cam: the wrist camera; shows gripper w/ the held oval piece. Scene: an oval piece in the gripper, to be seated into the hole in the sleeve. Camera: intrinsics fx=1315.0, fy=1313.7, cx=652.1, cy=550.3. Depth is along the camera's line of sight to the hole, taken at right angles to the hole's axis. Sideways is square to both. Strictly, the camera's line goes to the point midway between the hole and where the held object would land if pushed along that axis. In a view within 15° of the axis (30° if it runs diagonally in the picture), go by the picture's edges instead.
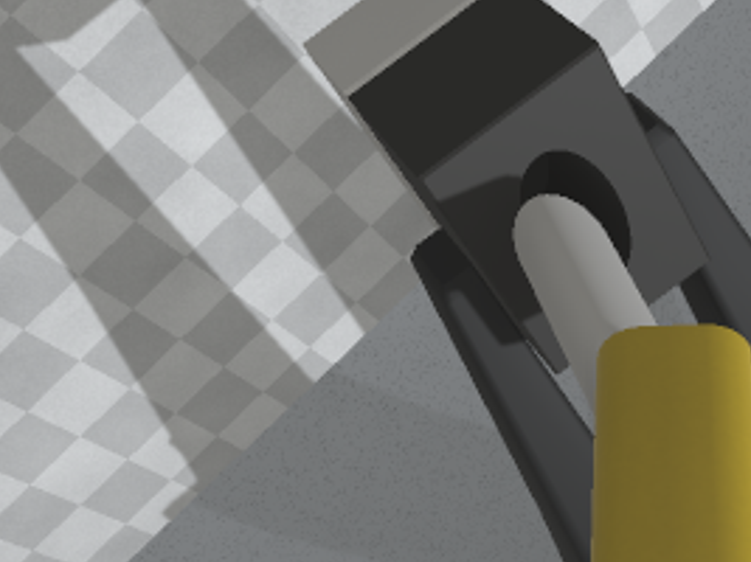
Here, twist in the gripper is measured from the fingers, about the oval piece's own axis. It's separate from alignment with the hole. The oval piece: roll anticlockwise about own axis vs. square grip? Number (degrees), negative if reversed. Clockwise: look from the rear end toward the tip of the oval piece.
+22
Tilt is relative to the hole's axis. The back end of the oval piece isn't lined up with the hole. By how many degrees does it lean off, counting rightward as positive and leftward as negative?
-11°
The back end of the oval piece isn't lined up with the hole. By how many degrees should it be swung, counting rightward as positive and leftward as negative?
+11°
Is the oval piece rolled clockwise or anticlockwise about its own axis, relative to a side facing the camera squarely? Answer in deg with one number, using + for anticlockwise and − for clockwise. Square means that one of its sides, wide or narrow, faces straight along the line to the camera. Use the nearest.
+5
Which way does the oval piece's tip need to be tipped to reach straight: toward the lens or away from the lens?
Away from the lens, by 5°.
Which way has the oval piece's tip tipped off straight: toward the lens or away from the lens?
Toward the lens, by 5°.
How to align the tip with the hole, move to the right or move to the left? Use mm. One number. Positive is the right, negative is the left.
+3
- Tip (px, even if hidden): (564, 250)
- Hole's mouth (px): (577, 223)
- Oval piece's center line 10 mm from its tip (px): (592, 303)
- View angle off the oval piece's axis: 41°
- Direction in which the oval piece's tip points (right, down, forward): [-0.35, -0.73, 0.58]
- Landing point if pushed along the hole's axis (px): (552, 237)
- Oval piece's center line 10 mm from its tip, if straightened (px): (601, 287)
